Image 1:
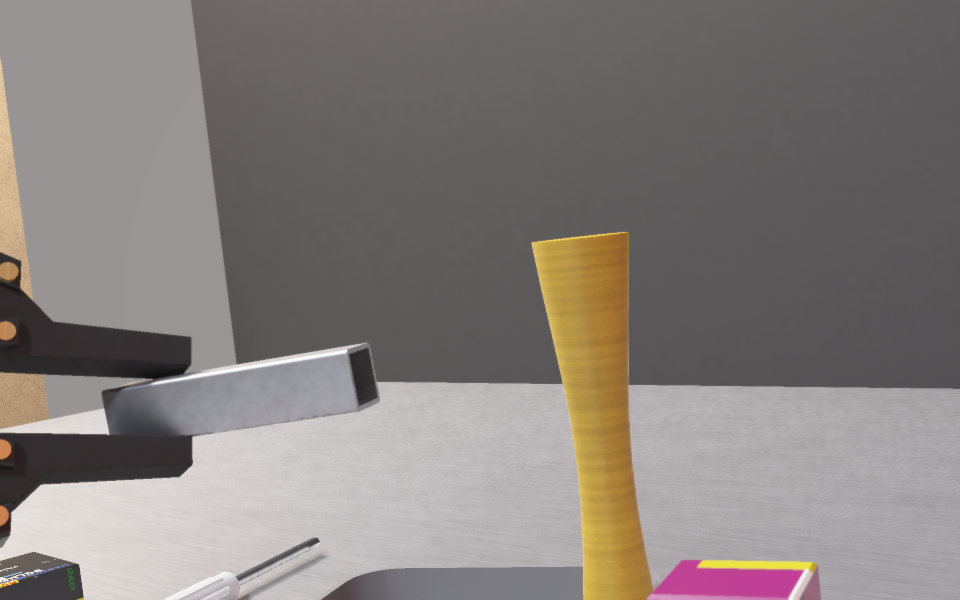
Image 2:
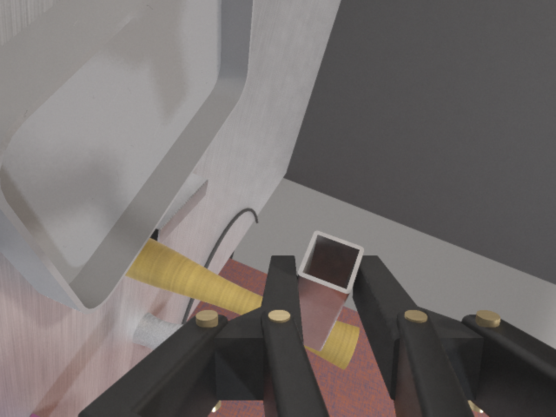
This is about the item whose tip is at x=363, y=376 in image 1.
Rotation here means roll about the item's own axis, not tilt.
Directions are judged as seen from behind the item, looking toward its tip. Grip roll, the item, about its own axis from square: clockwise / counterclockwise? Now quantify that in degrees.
22° clockwise
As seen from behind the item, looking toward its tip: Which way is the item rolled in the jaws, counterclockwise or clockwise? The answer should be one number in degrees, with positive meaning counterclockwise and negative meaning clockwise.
-22
